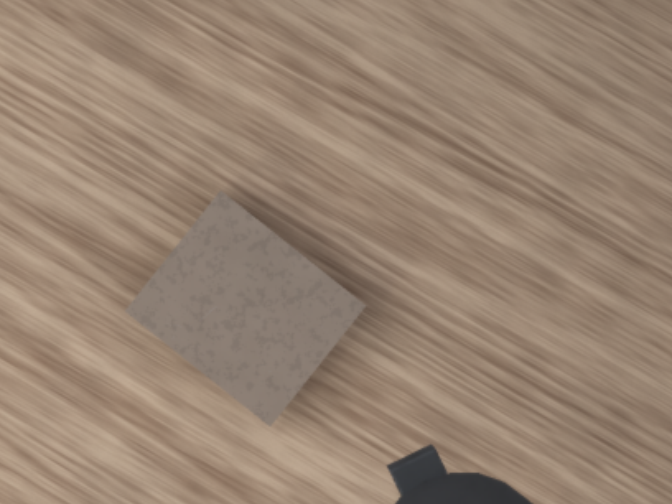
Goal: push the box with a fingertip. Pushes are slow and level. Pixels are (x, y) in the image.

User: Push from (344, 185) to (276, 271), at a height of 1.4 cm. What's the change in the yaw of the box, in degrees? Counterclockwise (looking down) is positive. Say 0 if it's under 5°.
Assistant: 0
